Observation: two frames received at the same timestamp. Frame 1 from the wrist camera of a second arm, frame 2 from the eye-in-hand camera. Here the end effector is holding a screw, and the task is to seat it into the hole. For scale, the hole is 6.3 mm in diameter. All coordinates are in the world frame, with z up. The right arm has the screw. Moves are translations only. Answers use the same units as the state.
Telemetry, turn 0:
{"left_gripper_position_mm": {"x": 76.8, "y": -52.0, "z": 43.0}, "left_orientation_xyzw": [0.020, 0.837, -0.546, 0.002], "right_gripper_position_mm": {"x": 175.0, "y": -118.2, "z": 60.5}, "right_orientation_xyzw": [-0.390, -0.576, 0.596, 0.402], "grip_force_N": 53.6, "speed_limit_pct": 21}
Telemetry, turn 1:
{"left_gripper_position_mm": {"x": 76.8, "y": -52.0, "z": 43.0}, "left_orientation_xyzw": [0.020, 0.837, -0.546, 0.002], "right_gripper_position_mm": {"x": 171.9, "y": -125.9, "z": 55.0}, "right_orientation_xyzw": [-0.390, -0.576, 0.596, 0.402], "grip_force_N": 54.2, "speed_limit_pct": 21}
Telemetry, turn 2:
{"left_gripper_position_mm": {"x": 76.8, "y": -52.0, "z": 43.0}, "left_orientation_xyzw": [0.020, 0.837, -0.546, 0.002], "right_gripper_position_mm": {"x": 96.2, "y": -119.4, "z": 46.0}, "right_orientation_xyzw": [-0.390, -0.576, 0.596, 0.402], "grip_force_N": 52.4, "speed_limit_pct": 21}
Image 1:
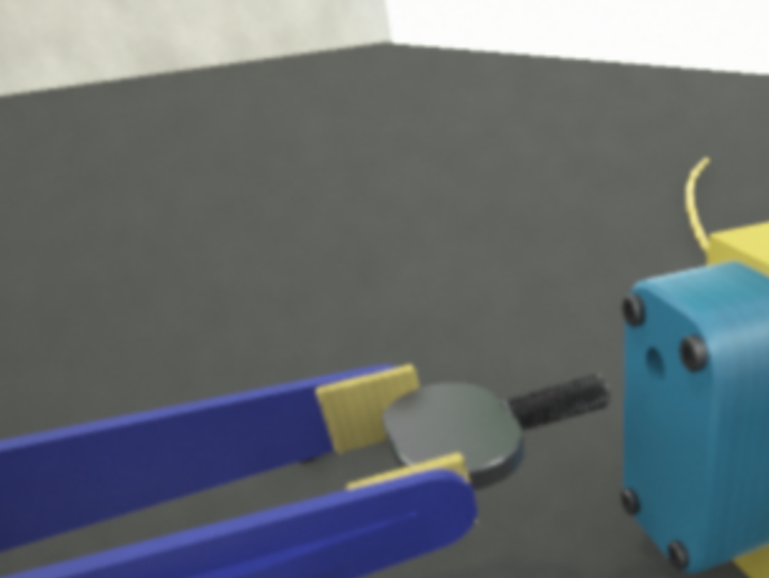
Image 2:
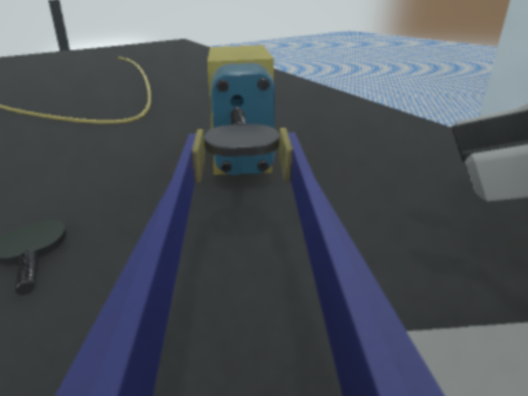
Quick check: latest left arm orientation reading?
[0.020, 0.837, -0.546, 0.002]

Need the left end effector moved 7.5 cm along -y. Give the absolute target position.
{"x": 76.8, "y": -127.0, "z": 43.0}
